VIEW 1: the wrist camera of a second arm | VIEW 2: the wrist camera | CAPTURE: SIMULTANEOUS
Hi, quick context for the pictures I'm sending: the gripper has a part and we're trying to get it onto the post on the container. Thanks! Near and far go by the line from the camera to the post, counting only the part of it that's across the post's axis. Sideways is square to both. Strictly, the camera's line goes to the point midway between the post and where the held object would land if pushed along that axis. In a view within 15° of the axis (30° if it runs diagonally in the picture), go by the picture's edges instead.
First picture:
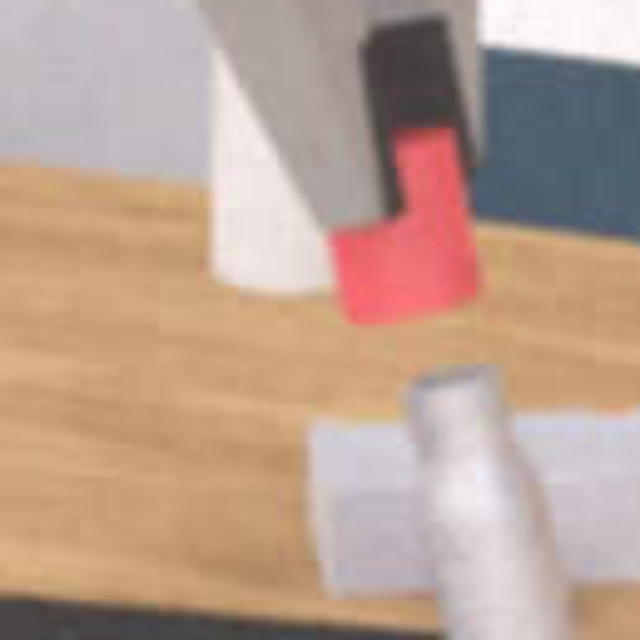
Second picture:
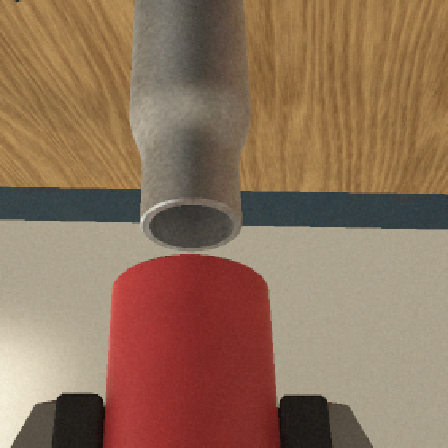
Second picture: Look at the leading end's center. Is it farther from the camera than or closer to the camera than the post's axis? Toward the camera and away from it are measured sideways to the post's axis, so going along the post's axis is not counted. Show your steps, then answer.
The second picture: leading end at (190, 291), post at (191, 227)
The first picture: leading end at (414, 305), post at (450, 377)
Let g be the gap along the axis, d the offset away from the second picture's camera, and s the offset to the right in the second picture
s ≈ -0.2 mm
In the second picture it looks 8.0 mm out along the axis: 0.87 g + 0.5 d = 8.0
In the first picture it looks -2.7 mm across the axis (right is positive): 0.9 d + 0.44 s = -2.7
Solving: g = 10.9 mm, d = -2.9 mm
Answer: closer
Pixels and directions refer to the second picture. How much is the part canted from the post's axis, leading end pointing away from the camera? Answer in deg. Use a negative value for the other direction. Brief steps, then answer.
Leading end at (190, 291)
10 mm back along its center line: (190, 370)
If it were straight, that would be at (190, 370)
The difference has a component of 0.0 px closer to the camera
At about 3.36 px/mm, that's 0.0 / 3.36 = 0.0 mm
Its back end leans asin(0.0 / 10) = 0° that way
Answer: 0
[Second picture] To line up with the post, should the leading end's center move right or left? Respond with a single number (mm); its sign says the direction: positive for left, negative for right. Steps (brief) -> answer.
Leading end at (190, 291), post at (191, 227)
Gap along the axis ≈ 10.9 mm
Pushed straight on, it lands at (189, 216)
Its miss has a component of 1.6 px left
Scale that way ≈ 7.26 px/mm
Offset = 1.6 / 7.26 = 0.2 mm
Answer: -0.2
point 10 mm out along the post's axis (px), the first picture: (435, 308)
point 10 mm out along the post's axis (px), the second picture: (191, 295)
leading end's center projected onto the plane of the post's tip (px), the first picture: (431, 380)
